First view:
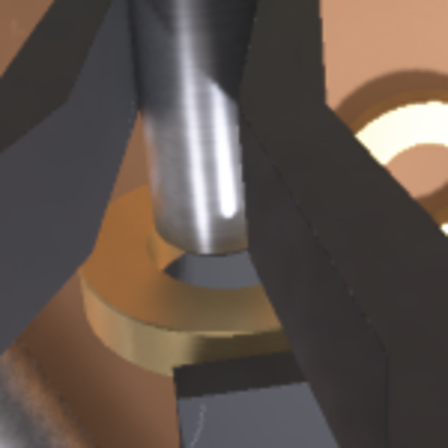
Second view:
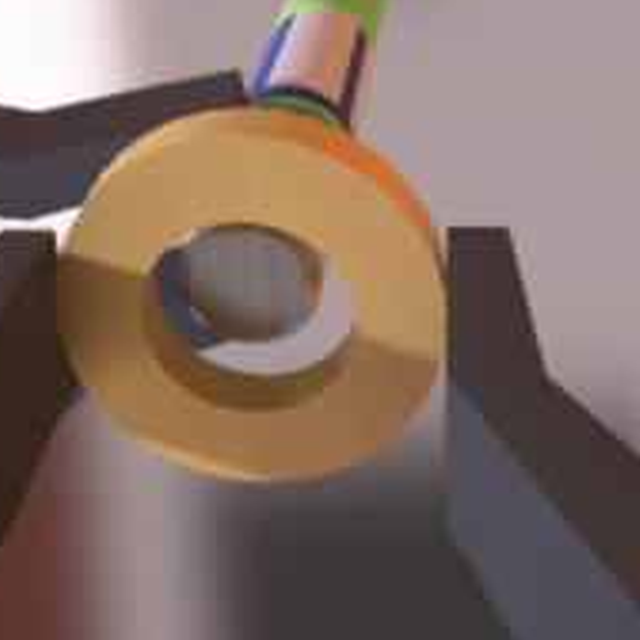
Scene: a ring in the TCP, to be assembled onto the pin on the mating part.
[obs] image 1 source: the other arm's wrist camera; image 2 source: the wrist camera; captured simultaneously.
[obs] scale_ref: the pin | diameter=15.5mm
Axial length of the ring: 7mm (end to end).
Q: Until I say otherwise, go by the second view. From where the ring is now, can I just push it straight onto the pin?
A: Yes. It's lined up and straight, so slide it straight on.
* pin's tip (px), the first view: x=219, y=228
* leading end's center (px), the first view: x=231, y=239
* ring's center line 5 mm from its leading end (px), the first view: x=234, y=272
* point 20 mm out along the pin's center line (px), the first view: x=233, y=356
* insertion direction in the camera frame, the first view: [-0.02, -0.93, -0.37]
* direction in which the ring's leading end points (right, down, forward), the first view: [-0.01, -0.93, -0.37]
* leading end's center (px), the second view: x=257, y=286
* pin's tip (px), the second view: x=247, y=286
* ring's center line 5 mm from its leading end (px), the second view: x=249, y=310
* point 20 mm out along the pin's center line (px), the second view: x=216, y=389
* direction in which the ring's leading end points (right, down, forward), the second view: [-0.01, -0.47, 0.88]
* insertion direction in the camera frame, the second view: [-0.01, -0.46, 0.89]
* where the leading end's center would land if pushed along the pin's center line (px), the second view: x=260, y=273
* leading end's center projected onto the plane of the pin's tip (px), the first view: x=230, y=220
